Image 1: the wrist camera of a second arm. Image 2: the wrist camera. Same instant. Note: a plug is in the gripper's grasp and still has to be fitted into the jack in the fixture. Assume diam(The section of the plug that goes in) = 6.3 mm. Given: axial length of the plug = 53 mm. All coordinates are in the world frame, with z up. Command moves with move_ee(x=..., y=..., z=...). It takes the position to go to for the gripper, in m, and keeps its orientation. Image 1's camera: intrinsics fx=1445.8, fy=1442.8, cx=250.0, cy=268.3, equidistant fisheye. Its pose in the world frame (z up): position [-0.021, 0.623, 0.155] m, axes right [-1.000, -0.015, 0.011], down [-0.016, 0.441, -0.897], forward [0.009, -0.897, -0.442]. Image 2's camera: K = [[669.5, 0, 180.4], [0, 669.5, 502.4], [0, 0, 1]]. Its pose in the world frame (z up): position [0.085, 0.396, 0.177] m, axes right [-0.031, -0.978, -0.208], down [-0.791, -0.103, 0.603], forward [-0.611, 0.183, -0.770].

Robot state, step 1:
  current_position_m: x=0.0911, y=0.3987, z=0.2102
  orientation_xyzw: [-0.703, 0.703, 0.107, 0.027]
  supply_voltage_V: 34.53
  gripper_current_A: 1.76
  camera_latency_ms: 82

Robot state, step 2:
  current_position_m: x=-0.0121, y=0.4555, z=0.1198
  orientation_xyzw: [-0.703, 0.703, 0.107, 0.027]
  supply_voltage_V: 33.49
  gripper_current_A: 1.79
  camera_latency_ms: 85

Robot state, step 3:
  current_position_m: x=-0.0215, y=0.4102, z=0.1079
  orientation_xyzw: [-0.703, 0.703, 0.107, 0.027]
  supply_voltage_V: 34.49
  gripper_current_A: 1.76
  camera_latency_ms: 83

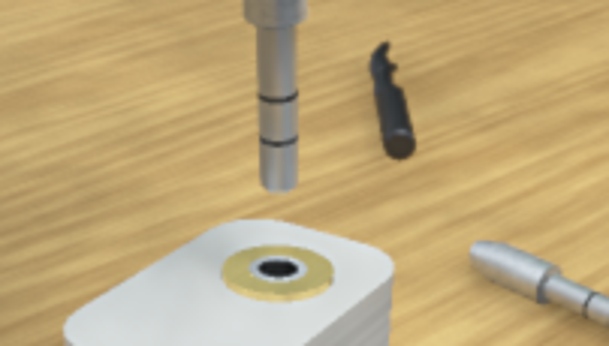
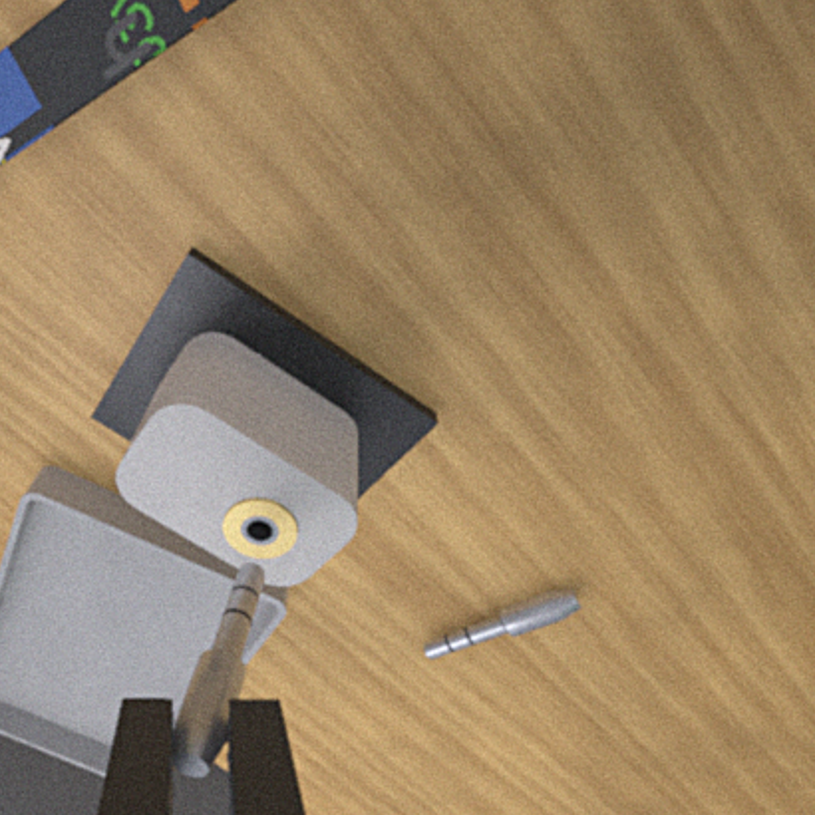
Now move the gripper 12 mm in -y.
move_ee(x=-0.0215, y=0.3982, z=0.1079)
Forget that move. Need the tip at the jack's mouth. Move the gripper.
move_ee(x=-0.0215, y=0.4104, z=0.0932)
